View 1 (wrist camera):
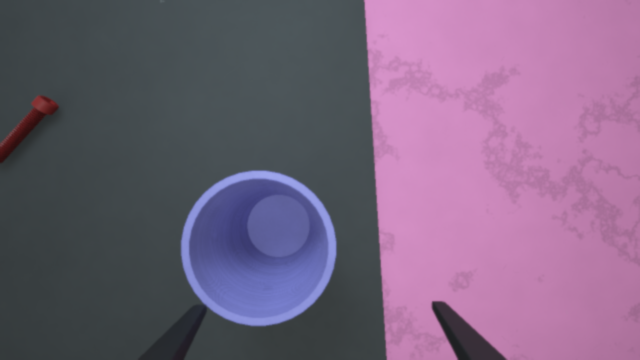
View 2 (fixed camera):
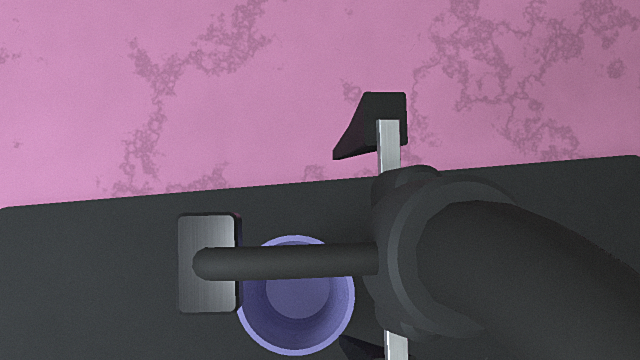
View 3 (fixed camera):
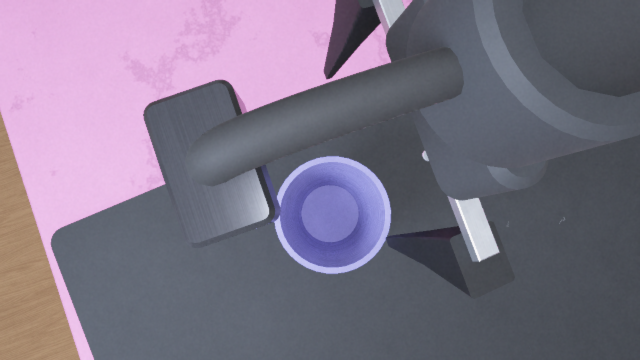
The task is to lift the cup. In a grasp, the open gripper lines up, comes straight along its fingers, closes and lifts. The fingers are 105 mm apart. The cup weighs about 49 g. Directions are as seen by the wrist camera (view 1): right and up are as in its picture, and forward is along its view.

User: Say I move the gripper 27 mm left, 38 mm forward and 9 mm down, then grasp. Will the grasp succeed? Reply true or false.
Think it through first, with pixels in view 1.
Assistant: Open fingertips: (186, 295) and (361, 292)
Their height above the table: 34 mm
Way in: clear.
Between the pads: nothing. They close 4 mm to the side of it.
Answer: false

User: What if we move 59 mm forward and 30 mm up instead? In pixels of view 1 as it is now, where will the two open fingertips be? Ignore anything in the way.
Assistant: (241, 223) and (397, 221)

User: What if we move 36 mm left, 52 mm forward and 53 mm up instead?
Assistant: (182, 190) and (345, 188)

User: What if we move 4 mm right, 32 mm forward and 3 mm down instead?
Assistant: (235, 289) and (417, 286)

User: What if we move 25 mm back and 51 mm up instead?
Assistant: (180, 202) and (457, 198)

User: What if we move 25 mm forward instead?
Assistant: (224, 287) and (414, 284)

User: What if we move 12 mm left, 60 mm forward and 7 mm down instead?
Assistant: (224, 279) and (380, 277)

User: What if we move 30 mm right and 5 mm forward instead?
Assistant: (273, 303) and (490, 300)
